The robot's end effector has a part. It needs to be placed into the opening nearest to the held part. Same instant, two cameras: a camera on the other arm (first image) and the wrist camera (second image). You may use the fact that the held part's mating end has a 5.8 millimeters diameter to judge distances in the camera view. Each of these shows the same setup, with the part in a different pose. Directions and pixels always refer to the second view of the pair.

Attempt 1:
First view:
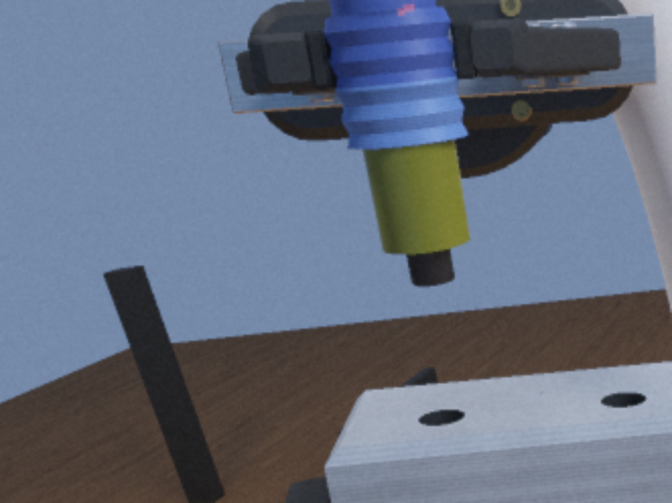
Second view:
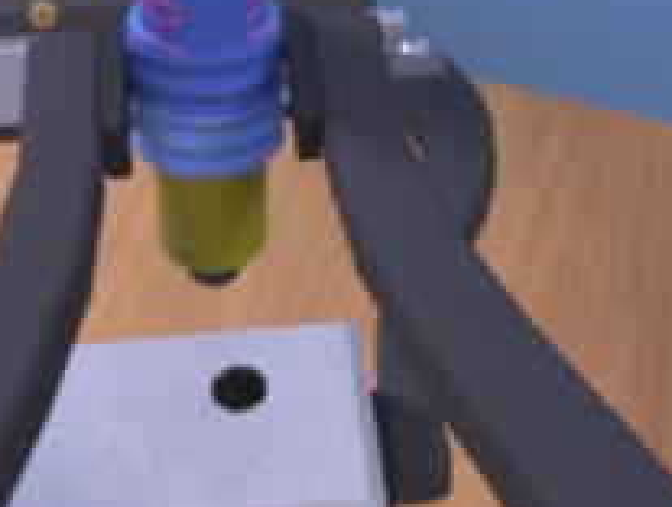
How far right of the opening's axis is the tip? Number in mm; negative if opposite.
-2

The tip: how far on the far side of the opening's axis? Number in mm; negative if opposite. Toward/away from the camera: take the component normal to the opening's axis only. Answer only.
0
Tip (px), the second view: (214, 268)
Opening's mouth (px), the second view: (239, 388)
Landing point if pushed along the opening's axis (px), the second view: (224, 388)
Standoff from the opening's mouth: 19 mm

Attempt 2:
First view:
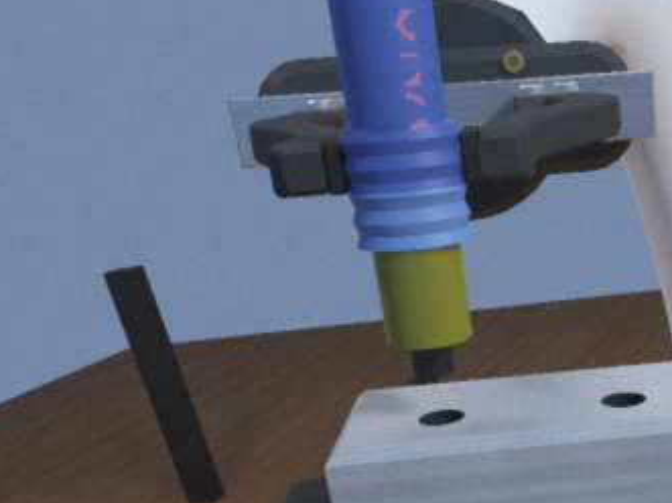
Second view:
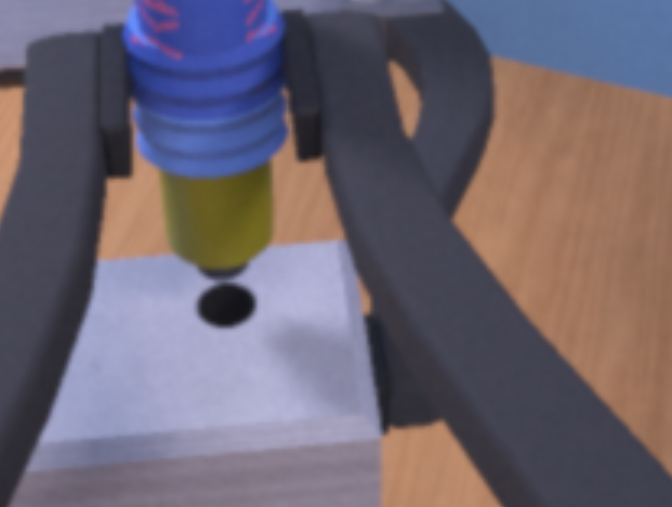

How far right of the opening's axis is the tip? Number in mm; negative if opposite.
0

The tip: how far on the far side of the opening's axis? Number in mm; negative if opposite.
0
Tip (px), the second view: (222, 262)
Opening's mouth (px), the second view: (226, 305)
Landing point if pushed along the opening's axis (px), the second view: (226, 305)
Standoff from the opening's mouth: 7 mm

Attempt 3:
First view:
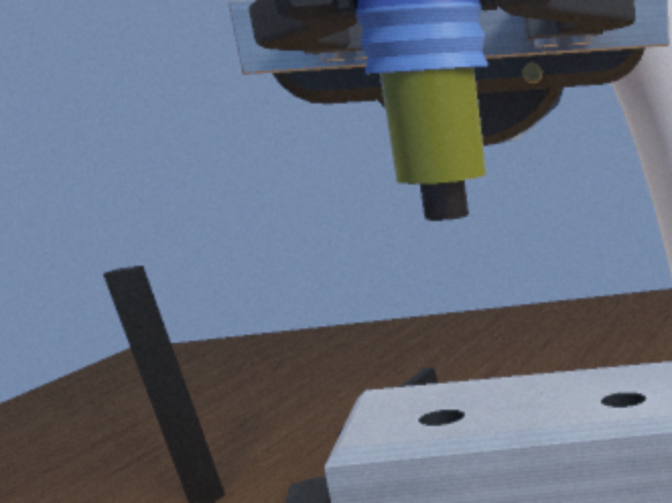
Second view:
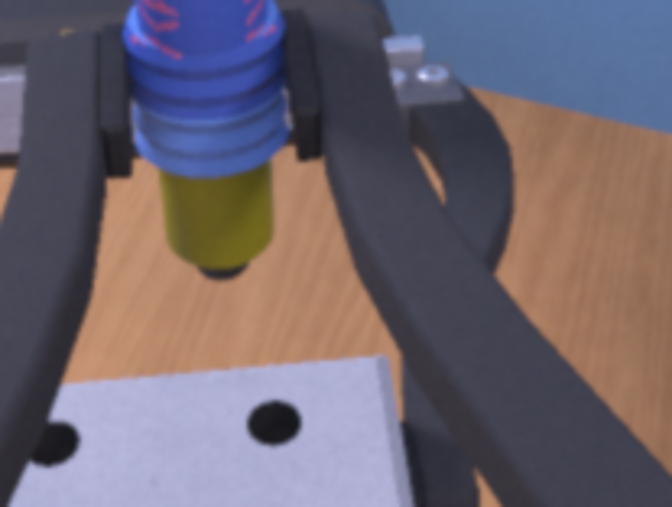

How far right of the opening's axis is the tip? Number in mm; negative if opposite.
-4

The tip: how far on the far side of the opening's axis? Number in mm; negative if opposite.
0
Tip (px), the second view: (222, 262)
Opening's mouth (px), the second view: (274, 422)
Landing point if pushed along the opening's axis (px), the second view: (236, 427)
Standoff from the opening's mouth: 28 mm

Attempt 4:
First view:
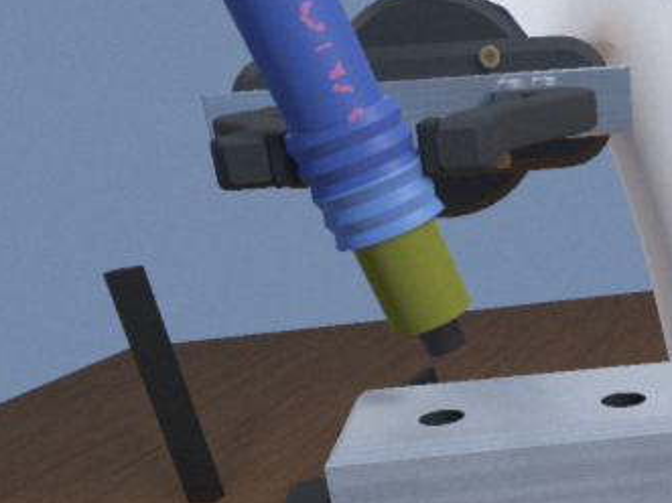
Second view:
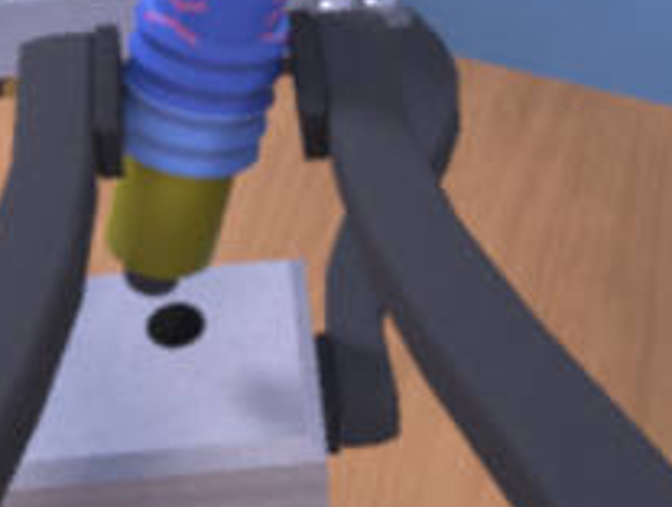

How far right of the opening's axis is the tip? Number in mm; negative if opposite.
-2

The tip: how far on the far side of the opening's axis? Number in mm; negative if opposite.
-2
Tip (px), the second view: (150, 279)
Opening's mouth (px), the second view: (175, 325)
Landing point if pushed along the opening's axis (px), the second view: (158, 341)
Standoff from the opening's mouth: 10 mm

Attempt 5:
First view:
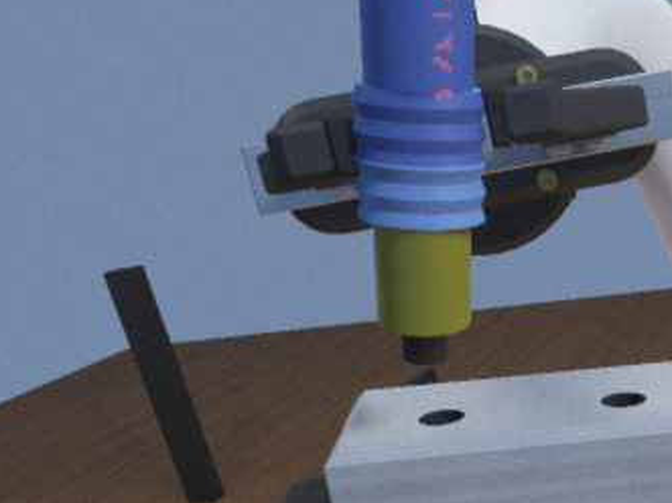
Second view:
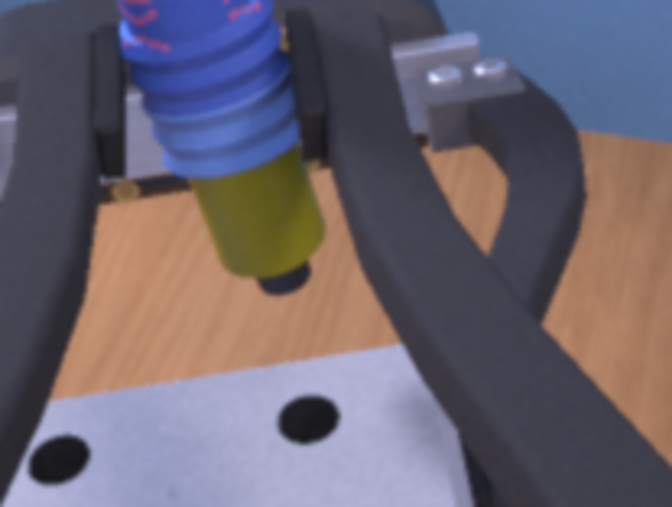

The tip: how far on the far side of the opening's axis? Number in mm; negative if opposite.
+9
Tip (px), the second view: (285, 278)
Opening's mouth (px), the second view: (308, 419)
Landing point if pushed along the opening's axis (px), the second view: (300, 356)
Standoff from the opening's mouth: 11 mm

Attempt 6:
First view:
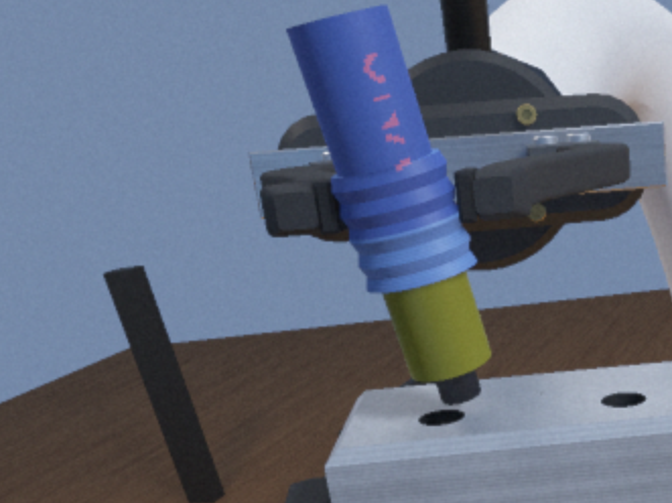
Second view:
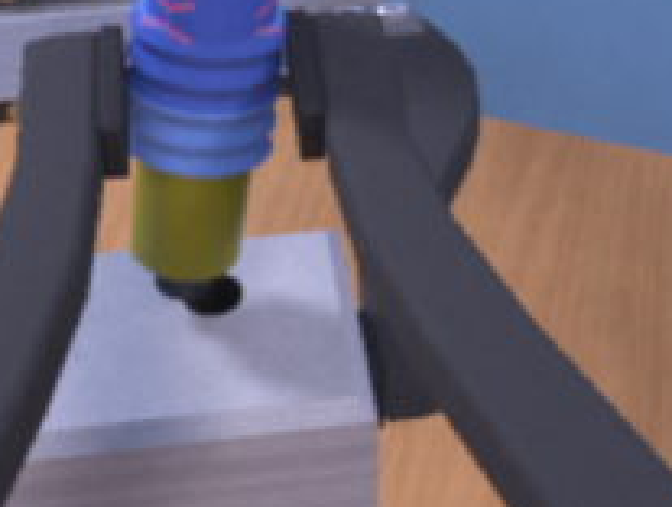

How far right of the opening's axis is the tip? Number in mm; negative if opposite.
-3

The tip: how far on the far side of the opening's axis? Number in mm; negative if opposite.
-1
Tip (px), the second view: (181, 283)
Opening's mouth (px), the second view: (212, 294)
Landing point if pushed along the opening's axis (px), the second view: (183, 301)
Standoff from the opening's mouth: 3 mm
